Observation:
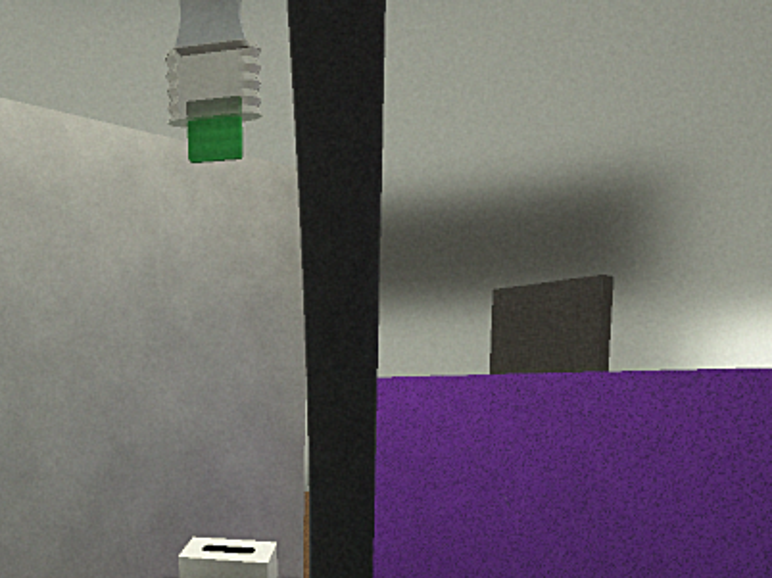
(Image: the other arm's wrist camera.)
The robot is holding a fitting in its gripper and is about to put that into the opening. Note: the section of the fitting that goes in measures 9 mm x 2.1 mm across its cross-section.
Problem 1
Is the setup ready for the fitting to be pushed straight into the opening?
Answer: No. Twist the fitting 2.8 degrees clockwise, as seen from its tail end. Then push it straight in.

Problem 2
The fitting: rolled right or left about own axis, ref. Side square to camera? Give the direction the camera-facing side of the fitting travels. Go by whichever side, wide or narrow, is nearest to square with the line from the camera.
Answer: Left

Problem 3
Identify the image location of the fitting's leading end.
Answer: [215, 160]

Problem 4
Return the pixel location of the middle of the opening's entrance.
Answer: [228, 549]

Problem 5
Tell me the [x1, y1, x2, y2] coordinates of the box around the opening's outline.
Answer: [201, 544, 255, 554]

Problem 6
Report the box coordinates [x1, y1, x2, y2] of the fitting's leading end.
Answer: [189, 157, 242, 163]

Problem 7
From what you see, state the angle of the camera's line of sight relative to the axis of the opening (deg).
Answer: 67.7

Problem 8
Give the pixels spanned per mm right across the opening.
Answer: 5.2

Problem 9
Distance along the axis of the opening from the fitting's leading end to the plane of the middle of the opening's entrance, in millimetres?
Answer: 70 mm

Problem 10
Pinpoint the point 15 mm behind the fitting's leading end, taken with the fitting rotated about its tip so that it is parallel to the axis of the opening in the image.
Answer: [212, 60]

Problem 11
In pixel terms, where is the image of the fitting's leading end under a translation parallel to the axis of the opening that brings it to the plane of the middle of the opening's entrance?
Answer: [228, 549]
